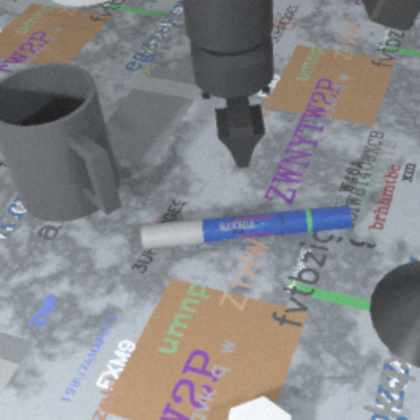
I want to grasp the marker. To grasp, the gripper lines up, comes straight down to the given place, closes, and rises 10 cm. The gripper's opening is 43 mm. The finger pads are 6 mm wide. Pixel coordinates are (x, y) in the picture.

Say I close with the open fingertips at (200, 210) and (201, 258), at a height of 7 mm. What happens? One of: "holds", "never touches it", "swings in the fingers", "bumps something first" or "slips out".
holds
